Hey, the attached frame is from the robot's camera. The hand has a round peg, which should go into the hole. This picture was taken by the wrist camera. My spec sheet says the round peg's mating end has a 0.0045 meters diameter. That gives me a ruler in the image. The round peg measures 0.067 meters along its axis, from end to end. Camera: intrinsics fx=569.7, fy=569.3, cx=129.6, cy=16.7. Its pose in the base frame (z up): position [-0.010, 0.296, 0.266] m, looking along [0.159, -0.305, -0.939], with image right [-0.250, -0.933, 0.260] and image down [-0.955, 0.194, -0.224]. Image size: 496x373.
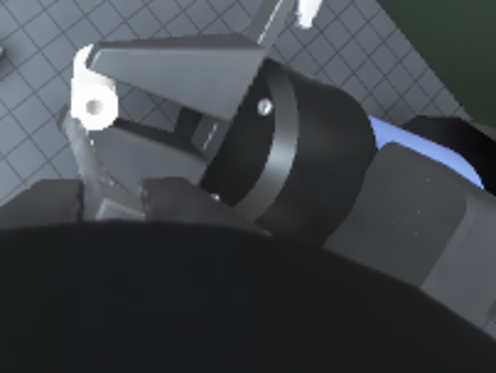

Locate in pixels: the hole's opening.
(94, 107)
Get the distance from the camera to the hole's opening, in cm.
15.6 cm
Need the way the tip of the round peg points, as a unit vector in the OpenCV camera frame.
[-0.18, -0.03, 0.98]
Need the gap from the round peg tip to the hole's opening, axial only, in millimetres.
12.0
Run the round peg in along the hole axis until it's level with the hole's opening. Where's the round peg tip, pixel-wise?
(75, 109)
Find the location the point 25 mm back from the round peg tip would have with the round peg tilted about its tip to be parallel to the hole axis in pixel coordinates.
(71, 167)
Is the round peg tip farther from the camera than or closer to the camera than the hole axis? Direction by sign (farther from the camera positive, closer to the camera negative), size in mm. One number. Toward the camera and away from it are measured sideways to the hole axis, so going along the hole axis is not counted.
0.6
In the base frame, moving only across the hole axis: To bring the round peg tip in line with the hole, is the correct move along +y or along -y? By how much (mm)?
5.1 mm -y
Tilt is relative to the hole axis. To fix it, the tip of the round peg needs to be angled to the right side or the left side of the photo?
It needs to be angled to the right side.
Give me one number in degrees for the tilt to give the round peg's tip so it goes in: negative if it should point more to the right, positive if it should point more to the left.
-6°
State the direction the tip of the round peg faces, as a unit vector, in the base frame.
[0.23, -0.13, -0.96]
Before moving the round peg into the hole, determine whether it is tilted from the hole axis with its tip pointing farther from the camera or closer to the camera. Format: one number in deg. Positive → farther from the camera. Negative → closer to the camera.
8
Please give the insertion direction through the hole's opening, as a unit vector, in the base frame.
[0.33, -0.26, -0.91]
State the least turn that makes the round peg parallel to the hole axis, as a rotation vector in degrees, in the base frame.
[-7, -6, -1]
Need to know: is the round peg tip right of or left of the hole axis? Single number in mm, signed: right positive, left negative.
-5.3
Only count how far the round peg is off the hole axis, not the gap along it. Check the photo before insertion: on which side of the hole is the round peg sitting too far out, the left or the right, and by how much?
The left, 5.3 mm
